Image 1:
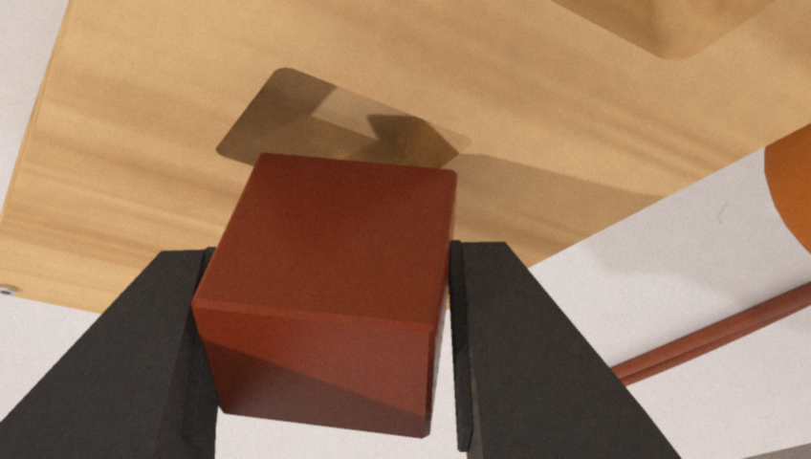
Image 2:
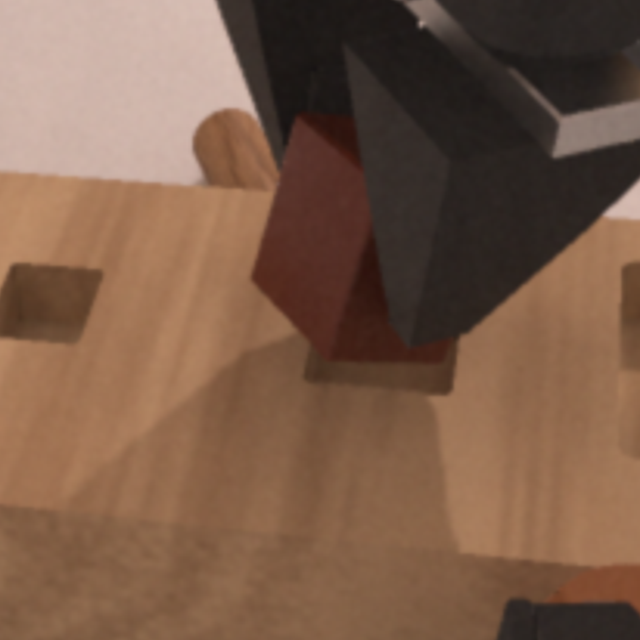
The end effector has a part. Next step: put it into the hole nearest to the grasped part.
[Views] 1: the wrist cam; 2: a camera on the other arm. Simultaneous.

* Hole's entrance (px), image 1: (341, 146)
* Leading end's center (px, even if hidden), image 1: (360, 218)
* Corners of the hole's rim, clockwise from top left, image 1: (280, 63), (477, 140), (387, 208), (211, 153)
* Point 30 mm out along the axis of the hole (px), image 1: (329, 331)
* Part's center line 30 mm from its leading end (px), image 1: (319, 366)
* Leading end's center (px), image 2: (344, 322)
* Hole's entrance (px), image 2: (386, 332)
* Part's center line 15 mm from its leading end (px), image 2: (369, 244)
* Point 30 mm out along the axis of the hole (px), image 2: (394, 191)
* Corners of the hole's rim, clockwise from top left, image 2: (325, 272), (466, 283), (452, 397), (301, 383)
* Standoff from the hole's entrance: 7 mm
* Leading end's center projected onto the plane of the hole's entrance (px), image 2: (343, 354)
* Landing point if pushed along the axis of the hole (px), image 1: (362, 179)

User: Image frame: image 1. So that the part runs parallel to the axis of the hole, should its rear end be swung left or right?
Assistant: Right

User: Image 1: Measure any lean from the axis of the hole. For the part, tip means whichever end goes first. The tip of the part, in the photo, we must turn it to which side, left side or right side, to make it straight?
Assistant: left

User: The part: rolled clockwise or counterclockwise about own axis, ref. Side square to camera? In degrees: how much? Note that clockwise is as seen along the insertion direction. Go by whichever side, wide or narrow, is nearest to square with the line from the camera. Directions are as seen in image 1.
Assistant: Counterclockwise, 13.0 degrees

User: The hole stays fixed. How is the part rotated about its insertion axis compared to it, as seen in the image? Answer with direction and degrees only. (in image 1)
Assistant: counterclockwise 33.4 degrees

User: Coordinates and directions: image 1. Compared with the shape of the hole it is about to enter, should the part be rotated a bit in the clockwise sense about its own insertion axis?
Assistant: Yes

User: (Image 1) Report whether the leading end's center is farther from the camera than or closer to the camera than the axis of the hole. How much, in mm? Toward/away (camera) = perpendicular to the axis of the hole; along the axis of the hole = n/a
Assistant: Farther, 9 mm

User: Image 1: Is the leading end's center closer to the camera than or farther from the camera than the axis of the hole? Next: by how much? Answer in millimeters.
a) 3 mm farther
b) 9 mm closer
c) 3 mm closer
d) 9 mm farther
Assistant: d

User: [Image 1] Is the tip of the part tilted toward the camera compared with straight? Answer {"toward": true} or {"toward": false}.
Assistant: {"toward": false}

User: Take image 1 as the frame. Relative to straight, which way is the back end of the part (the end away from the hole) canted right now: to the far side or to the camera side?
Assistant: Camera side

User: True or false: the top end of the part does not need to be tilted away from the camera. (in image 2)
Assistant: True

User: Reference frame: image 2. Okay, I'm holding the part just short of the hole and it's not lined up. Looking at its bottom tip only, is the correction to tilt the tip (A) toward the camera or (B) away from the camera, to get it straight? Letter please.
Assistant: B

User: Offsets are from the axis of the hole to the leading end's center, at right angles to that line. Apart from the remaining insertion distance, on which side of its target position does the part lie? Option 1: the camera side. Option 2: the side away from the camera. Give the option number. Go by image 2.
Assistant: 1

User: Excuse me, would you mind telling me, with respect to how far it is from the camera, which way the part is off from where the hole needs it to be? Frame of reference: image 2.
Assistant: Too near the camera
